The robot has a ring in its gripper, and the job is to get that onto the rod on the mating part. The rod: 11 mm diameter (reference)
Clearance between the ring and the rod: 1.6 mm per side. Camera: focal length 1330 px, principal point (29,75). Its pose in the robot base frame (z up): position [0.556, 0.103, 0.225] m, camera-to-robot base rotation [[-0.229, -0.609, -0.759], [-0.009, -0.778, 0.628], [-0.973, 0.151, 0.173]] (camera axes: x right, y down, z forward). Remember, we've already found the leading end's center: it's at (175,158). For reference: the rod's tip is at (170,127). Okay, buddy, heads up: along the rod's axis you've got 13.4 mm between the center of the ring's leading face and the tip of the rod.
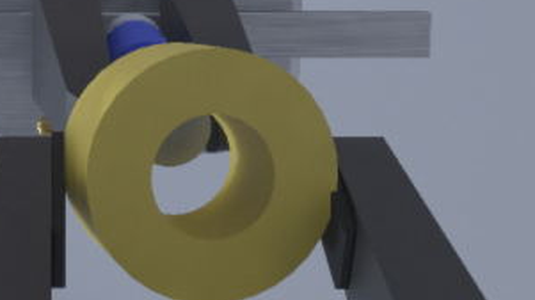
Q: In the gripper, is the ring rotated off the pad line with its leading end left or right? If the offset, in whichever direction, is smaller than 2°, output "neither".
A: Left
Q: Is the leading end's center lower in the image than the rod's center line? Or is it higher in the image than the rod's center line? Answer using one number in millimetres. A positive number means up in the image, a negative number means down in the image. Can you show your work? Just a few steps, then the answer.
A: Leading end at (175,158), rod at (170,127)
Gap along the axis ≈ 13.4 mm
Pushed straight on, it lands at (166,137)
Its miss has a component of 10.7 px down in the image
Scale that way ≈ 7.26 px/mm
Offset = 10.7 / 7.26 = 1.5 mm
=> -1.5
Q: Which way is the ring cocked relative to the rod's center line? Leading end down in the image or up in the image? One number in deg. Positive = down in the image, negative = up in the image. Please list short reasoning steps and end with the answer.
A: Leading end at (175,158)
10 mm back along its center line: (195,168)
If it were straight, that would be at (182,175)
The difference has a component of 6.9 px up in the image
At about 8.3 px/mm, that's 6.9 / 8.3 = 0.8 mm
Its rear end leans asin(0.8 / 10) = 5° that way, so its leading end points down in the image
=> 5
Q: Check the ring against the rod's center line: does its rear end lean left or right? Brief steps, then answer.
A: Leading end at (175,158)
10 mm back along its center line: (195,168)
If it were straight, that would be at (182,175)
The difference has a component of 13.1 px right
At about 8.5 px/mm, that's 13.1 / 8.5 = 1.5 mm
Its rear end leans asin(1.5 / 10) = 9° that way, so its leading end points left
=> Right
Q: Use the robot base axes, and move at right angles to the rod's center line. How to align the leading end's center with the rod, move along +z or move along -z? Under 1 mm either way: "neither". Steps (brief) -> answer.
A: Move right ≈ 0.5 mm, along [-0.22, -0.02, -0.98]
Move down in the image ≈ -1.5 mm, along [-0.71, -0.68, 0.17]
z: 0.5 × -0.98 + -1.5 × 0.17 = -0.7 mm
=> neither
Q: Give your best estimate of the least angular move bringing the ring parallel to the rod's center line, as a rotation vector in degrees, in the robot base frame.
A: [-7, -6, -3]
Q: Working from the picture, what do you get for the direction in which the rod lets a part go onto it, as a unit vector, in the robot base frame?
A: [-0.67, 0.73, 0.13]
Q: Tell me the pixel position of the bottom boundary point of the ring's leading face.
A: (175,272)
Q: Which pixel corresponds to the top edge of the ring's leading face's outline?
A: (174,42)
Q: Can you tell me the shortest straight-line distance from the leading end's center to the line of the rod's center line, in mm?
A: 1.5 mm
